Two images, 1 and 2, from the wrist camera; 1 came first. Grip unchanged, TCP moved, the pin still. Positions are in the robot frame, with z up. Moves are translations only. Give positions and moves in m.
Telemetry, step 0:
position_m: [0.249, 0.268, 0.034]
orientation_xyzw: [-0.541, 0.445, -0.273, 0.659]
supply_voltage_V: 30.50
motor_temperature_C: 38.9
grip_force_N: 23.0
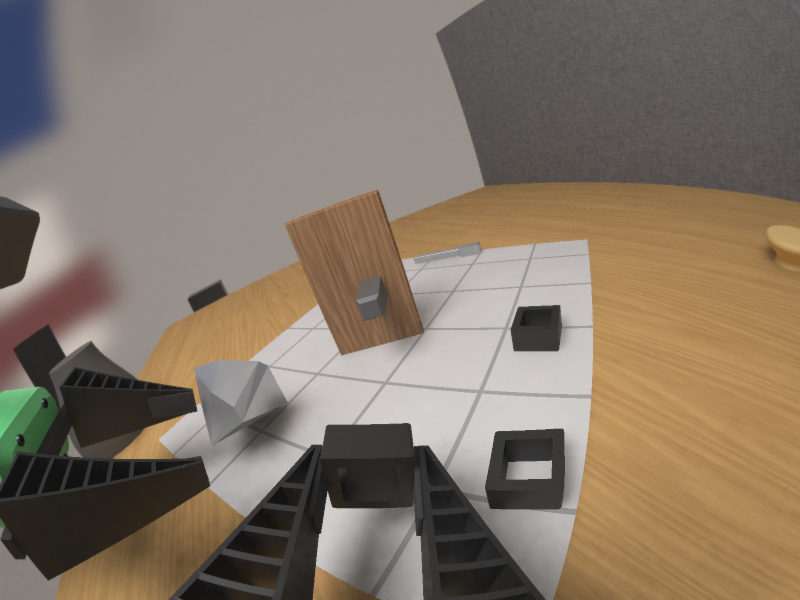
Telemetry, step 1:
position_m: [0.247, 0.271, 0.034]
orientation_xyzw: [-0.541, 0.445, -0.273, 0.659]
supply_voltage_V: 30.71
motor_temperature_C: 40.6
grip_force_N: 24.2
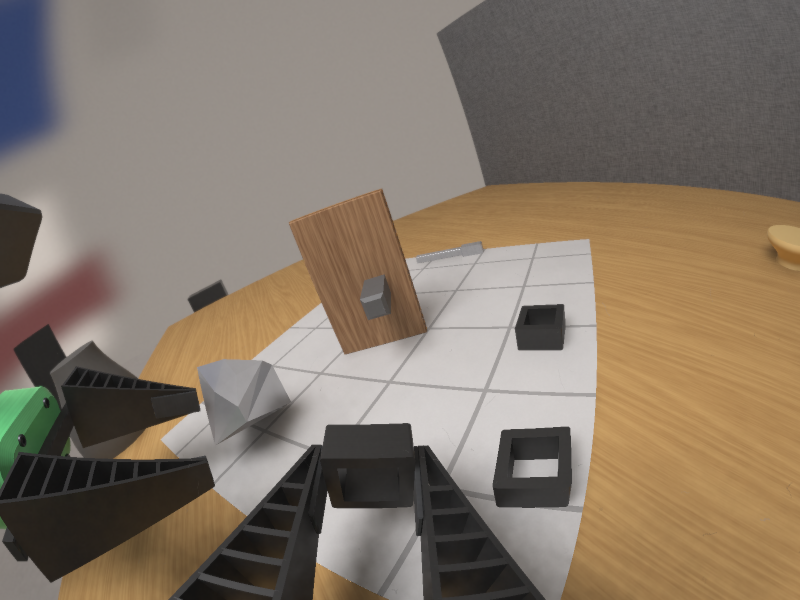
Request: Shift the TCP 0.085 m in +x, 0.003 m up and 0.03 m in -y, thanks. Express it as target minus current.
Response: [0.085, -0.030, 0.003]
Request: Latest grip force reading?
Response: 24.2 N
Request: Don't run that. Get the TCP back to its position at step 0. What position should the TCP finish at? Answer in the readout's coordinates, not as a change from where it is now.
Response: [0.249, 0.268, 0.034]
